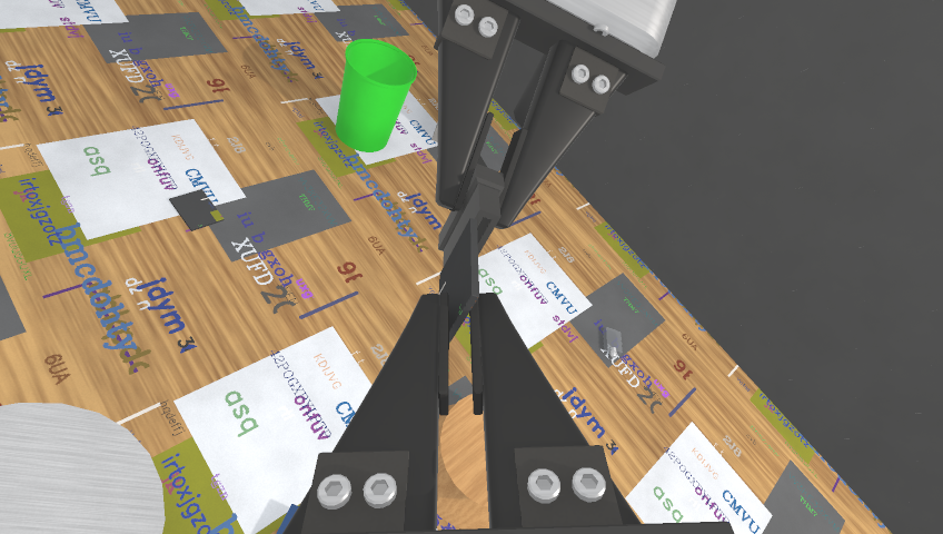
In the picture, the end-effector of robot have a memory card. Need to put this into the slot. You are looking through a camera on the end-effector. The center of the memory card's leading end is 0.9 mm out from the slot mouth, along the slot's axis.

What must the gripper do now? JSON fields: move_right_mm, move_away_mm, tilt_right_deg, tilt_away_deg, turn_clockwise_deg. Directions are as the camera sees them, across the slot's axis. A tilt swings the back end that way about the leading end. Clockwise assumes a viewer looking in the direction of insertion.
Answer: {"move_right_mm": 3.9, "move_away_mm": 1.0, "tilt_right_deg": 0, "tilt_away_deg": 0, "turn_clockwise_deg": 0}

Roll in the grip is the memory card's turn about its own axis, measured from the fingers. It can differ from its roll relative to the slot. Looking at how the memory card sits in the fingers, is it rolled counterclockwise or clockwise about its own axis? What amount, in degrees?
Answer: 24° clockwise

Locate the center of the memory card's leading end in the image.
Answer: (457, 247)

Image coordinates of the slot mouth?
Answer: (470, 248)

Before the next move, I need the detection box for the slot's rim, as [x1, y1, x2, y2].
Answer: [451, 217, 491, 276]

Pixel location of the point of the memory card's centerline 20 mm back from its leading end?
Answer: (457, 293)

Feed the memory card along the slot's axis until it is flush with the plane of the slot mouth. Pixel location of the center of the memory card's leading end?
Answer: (457, 245)
